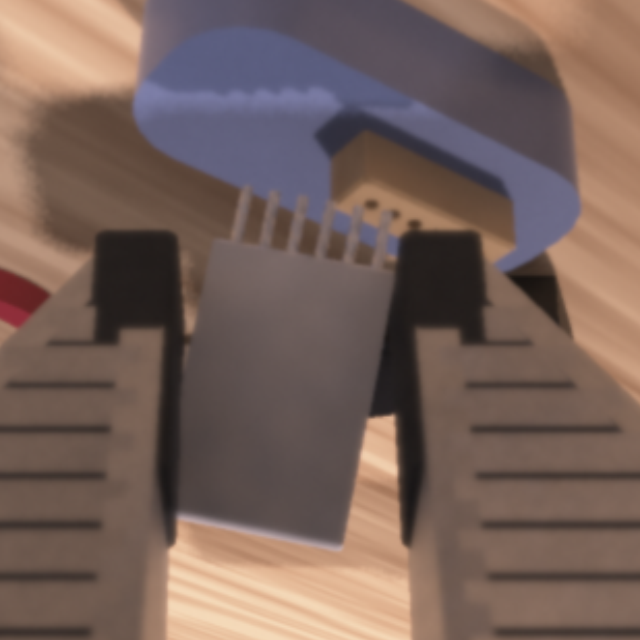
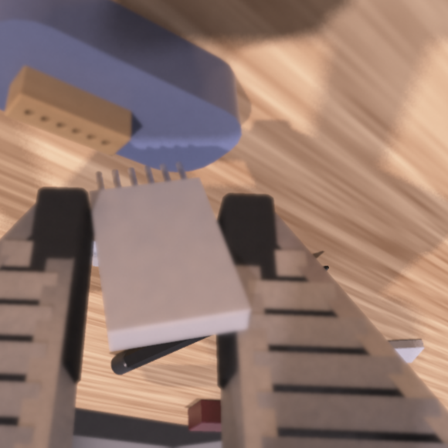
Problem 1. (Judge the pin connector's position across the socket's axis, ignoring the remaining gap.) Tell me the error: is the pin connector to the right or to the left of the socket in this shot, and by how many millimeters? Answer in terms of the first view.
To the left, 10 millimeters
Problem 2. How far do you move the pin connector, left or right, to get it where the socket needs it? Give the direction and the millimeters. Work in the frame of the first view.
10 mm right
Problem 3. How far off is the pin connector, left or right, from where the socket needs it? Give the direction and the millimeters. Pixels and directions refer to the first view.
10 mm left
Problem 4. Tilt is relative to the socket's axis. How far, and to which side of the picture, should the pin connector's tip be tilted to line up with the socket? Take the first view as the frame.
10.8° to the left
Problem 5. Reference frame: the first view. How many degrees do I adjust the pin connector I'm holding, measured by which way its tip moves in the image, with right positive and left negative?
-10.8°
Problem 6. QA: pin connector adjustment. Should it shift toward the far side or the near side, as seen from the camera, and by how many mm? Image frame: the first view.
Far side, 8 mm
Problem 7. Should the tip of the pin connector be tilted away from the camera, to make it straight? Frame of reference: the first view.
Yes
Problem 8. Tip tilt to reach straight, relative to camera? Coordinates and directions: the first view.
18.4° away from the camera.
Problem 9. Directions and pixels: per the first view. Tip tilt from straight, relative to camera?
18.4° toward the camera.
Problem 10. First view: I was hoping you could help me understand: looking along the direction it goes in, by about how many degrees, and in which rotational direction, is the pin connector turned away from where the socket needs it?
34.3° counterclockwise
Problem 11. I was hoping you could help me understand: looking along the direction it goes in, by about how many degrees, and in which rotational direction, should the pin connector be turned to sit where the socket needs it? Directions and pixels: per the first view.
34.3° clockwise
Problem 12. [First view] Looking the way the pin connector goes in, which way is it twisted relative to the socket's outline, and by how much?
Counterclockwise, 34.3°
